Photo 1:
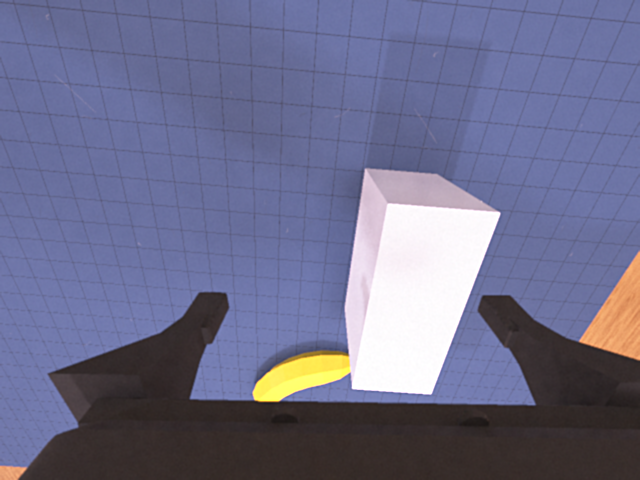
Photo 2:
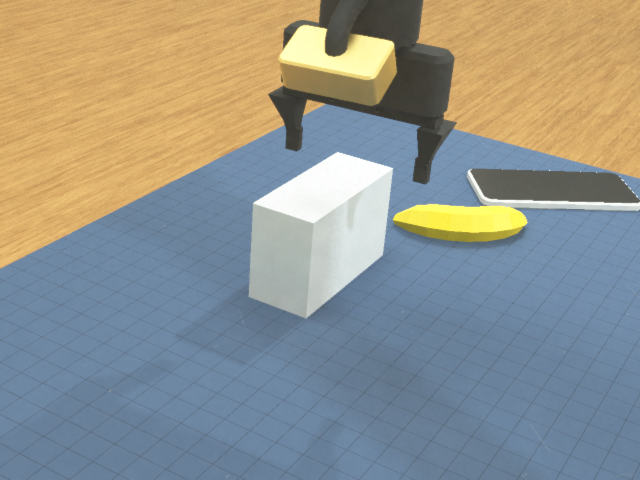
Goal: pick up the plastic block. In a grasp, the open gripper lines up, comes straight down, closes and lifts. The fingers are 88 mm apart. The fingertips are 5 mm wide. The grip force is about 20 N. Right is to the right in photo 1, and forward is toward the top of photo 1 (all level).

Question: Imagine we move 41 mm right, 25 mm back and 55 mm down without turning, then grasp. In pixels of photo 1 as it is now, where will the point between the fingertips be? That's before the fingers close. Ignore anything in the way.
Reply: (413, 275)

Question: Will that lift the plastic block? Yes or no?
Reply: Yes
